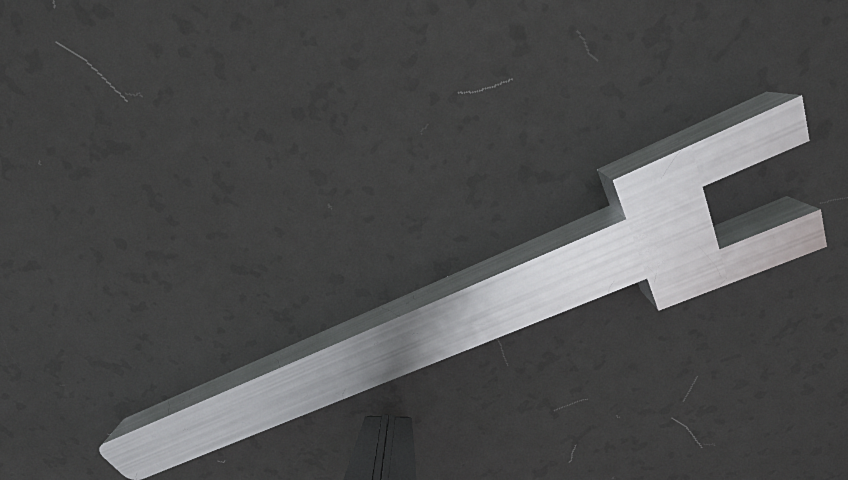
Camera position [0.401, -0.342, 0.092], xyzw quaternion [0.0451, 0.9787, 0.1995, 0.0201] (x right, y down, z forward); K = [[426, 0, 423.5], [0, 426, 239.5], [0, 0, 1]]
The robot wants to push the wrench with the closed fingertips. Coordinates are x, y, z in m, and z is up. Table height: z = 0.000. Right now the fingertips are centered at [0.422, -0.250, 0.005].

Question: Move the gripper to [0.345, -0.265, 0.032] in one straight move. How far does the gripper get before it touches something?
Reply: All the way
